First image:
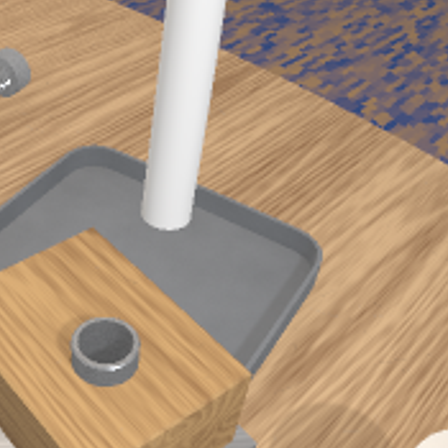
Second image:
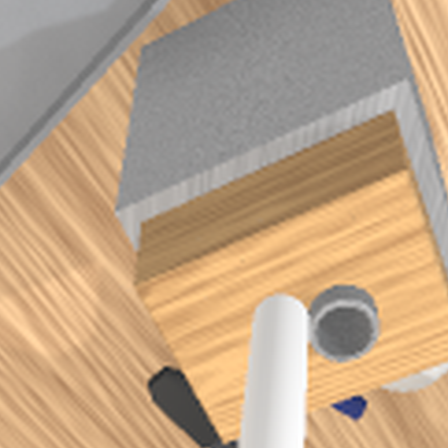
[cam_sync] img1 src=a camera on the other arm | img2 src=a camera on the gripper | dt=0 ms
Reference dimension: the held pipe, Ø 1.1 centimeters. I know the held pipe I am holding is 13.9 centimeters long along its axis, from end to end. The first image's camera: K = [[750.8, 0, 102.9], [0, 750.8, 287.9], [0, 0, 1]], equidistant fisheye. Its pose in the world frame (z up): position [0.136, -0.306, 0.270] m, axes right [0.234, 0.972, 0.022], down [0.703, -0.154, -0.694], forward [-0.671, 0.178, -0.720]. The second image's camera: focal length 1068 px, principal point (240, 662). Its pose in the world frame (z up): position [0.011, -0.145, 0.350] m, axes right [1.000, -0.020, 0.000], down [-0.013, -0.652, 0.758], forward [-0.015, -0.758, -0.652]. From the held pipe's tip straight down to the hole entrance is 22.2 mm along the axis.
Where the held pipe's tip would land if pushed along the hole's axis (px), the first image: (158, 284)
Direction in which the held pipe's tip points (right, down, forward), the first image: [-0.07, 0.74, 0.66]

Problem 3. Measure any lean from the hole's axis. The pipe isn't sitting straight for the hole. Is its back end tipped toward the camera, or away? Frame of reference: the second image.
Toward

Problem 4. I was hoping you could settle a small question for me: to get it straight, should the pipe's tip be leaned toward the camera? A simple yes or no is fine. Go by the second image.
Yes

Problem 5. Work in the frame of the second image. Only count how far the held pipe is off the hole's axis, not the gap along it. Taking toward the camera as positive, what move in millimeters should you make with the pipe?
-18.3 mm
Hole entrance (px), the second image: (344, 332)
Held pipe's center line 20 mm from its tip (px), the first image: (177, 137)
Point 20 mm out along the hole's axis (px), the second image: (350, 385)
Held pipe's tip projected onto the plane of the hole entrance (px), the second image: (278, 262)
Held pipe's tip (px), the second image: (281, 320)
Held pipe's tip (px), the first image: (165, 214)
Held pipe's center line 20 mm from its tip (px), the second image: (276, 374)
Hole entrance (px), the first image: (105, 341)

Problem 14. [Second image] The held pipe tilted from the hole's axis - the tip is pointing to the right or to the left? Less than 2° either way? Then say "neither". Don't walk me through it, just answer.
Right
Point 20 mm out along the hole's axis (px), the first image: (108, 279)

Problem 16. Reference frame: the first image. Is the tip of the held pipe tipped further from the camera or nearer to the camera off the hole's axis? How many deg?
Nearer, 5°

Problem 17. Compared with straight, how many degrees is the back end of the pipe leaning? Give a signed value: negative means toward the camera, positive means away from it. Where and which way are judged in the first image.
+5°

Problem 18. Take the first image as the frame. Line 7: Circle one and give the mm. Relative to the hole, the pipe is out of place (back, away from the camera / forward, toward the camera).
Back, away from the camera, 19.3 mm

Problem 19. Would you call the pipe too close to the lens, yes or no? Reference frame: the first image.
No
